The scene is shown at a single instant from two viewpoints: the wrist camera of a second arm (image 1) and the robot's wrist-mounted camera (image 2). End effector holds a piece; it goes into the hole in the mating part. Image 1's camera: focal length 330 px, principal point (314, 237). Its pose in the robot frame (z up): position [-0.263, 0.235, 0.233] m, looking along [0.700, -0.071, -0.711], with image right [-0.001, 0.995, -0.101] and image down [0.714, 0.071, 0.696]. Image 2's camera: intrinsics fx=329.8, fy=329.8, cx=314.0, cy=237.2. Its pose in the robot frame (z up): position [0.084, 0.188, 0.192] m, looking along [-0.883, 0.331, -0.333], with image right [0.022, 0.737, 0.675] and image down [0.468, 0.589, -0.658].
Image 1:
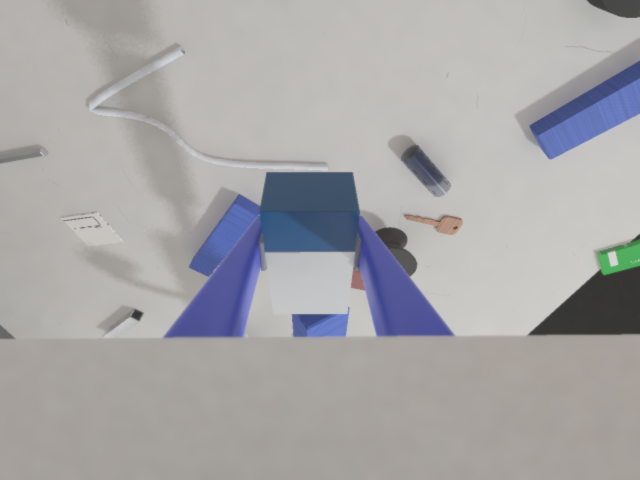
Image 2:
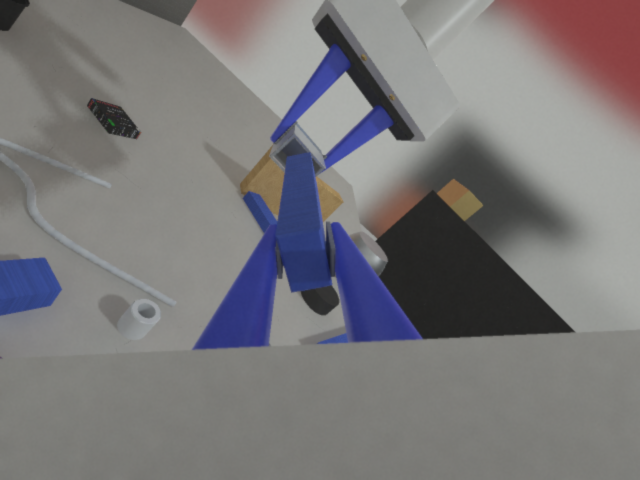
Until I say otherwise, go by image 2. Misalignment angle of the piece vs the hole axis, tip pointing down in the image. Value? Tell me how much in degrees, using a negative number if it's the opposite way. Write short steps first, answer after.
Tip at (302, 171)
50 mm back along its center line: (303, 197)
If it were straight, that would be at (303, 197)
The difference has a component of 0.2 px up in the image
At about 1.81 px/mm, that's 0.2 / 1.81 = 0.1 mm
Its tail end leans asin(0.1 / 50) = 0° that way
=> 0
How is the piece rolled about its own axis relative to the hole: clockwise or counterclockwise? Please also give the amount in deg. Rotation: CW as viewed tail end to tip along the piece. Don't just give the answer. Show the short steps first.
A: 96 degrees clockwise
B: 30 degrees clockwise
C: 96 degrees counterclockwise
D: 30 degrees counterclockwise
Across its tip, its midline runs from (292, 173) to (312, 169)
Matched to the hole, that would run from (294, 178) to (310, 165)
So it's rolled about 30° clockwise
=> B
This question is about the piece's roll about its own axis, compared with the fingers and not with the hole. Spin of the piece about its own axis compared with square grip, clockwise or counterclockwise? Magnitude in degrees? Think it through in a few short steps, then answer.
Across its tip, its midline runs from (292, 173) to (312, 169)
Square in the fingers, that would run from (292, 172) to (312, 171)
So it's rolled about 10° counterclockwise
=> counterclockwise, 10 degrees
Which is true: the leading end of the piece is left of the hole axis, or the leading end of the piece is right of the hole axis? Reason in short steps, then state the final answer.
Tip at (302, 171), hole at (297, 162)
Gap along the axis ≈ 10.6 mm
Pushed straight in, it lands at (302, 167)
Its miss has a component of 4.5 px right
Scale that way ≈ 1.46 px/mm
Offset = 4.5 / 1.46 = 3.1 mm
=> right
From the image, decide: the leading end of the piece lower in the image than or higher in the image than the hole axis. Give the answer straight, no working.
lower
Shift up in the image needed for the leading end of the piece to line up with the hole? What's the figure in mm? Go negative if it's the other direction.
3.6
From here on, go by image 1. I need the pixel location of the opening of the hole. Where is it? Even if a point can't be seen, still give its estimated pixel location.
(310, 292)
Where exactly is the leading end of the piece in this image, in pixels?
(320, 306)
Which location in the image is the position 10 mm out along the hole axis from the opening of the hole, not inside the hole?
(310, 305)
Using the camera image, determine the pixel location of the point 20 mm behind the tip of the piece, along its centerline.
(319, 328)
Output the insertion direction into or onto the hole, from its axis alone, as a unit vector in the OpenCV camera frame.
[0.00, -0.73, -0.68]
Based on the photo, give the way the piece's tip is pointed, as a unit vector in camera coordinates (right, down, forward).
[0.00, -0.73, -0.68]
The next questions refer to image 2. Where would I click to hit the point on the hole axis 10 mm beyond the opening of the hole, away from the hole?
(297, 166)
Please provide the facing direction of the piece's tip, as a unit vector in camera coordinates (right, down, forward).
[-0.04, -0.45, 0.89]
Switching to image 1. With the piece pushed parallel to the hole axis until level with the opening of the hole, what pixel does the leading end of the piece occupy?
(320, 292)
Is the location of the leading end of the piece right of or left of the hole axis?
right
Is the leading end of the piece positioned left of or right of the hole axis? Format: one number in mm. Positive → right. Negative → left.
4.7
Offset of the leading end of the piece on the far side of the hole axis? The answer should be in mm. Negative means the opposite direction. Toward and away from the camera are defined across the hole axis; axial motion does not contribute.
0.2
